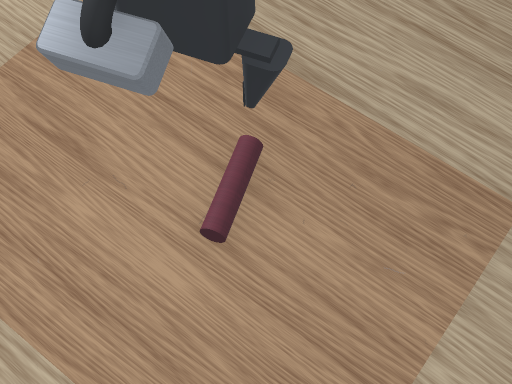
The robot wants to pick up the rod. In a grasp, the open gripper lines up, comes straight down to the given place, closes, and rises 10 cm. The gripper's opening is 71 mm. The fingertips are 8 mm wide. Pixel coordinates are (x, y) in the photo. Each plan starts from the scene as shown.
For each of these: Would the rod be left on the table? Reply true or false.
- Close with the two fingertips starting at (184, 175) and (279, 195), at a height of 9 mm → false
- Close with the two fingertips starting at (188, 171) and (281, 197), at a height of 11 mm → false
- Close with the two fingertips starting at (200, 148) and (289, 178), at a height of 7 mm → false
